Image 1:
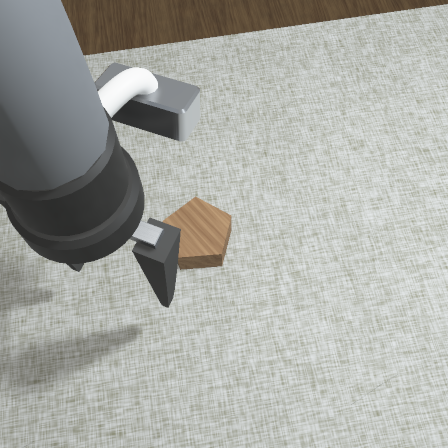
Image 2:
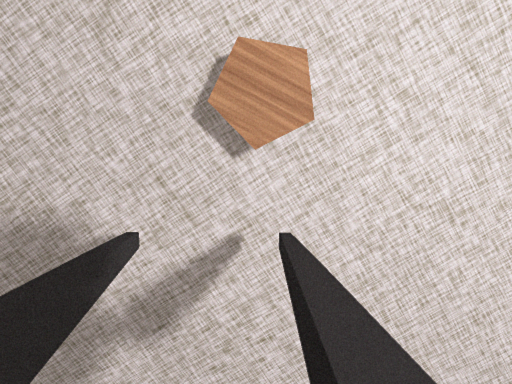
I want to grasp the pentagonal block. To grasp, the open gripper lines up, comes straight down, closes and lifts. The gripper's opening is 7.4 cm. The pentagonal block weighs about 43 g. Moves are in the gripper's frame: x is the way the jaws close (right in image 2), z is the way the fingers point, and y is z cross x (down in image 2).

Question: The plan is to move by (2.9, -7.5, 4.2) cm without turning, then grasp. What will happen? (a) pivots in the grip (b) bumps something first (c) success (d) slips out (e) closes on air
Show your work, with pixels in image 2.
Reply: Open fingertips: (203, 100) and (321, 102)
Their height above the table: 1.1 cm
Way in: clear.
The fingers overlap it by 1.7 cm from their tips.
Width at the pads: 6.0 cm
Once gripped, the pads press on it about 5° from head-on.
Weight: about 43 g
Center of mass: (263, 95), 0.5 cm horizontally from the middle of where it's gripped
The pads can hold that.
Answer: c
